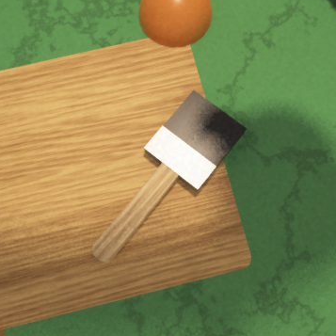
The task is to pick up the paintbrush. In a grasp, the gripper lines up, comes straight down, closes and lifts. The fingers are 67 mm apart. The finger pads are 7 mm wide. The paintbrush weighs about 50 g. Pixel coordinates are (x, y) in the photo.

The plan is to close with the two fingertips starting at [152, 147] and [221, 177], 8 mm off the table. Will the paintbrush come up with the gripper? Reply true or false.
false
